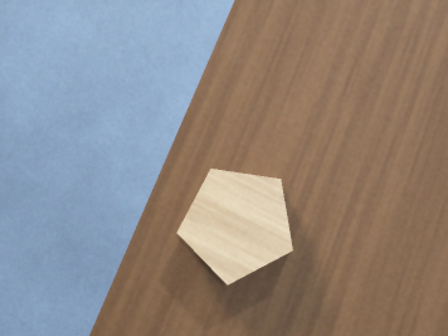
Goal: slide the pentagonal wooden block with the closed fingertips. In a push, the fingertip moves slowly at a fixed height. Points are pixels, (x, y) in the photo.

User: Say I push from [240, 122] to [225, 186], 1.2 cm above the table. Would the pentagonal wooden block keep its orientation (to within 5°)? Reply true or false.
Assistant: false
